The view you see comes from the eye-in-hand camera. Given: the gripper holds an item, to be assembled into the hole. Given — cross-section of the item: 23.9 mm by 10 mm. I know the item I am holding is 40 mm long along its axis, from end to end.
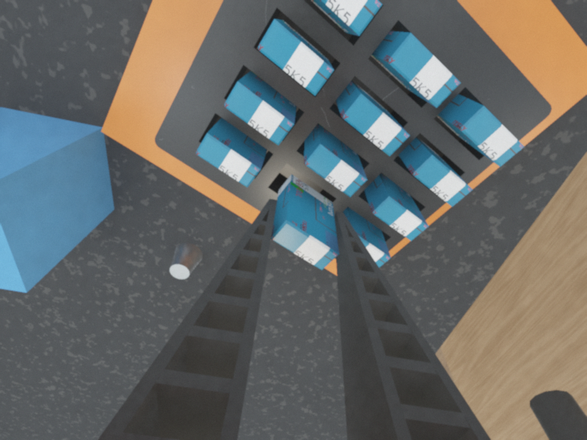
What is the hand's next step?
It's lined up and straight, so push it straight in.
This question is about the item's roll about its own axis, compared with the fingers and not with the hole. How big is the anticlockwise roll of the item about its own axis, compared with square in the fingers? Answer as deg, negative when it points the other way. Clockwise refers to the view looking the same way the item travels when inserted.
-25
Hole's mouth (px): x=302, y=193
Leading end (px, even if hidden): x=306, y=195
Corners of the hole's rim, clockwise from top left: x=286, y=163, x=336, y=198, x=316, y=219, x=267, y=187
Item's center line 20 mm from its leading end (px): x=305, y=218
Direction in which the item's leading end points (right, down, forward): [0.04, -0.54, 0.84]
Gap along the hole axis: 0.2 mm
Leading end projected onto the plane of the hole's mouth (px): x=306, y=195
